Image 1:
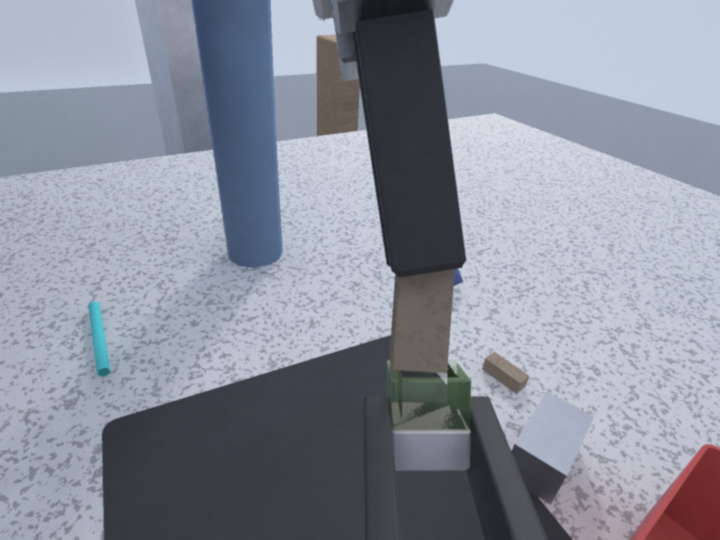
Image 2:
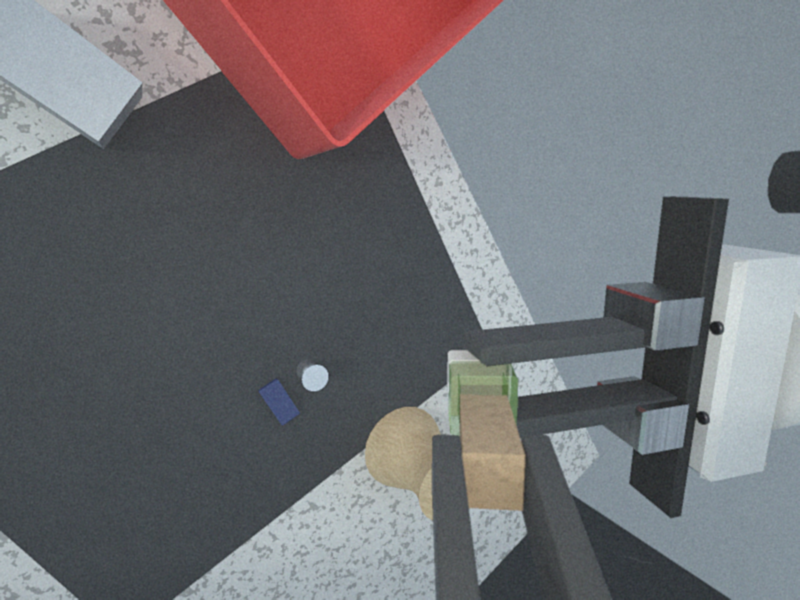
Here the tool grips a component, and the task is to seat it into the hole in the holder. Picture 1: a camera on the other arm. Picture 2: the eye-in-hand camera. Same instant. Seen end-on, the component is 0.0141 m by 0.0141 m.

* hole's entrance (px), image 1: [426, 368]
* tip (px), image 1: [416, 365]
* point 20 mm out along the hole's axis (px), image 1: [427, 296]
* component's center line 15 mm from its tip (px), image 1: [420, 310]
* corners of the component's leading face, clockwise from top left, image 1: [389, 357], [437, 361], [447, 373], [392, 369]
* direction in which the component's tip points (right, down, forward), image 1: [-0.07, 1.00, 0.03]
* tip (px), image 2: [483, 416]
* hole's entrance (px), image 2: [483, 407]
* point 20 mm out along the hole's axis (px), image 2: [492, 441]
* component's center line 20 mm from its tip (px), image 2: [487, 447]
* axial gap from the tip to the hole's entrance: 1 mm
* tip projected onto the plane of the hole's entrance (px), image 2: [482, 415]
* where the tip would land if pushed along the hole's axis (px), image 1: [416, 368]

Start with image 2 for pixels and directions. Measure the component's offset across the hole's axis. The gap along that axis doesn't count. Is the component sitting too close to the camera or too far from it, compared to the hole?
Too far

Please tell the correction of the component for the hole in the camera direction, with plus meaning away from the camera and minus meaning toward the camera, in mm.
-3 mm

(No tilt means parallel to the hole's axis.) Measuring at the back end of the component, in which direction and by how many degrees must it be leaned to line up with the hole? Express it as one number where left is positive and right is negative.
-2°

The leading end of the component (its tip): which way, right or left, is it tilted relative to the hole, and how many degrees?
Right, 2°

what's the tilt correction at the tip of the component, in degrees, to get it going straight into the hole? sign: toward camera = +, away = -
+4°

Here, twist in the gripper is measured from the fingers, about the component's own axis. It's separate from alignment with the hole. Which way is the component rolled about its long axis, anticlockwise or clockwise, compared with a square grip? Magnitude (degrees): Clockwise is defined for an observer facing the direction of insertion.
0 degrees

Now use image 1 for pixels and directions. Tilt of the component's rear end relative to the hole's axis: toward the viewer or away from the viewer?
away

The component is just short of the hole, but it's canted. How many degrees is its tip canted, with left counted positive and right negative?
+3°

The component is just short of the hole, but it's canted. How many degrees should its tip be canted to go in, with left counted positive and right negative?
-3°
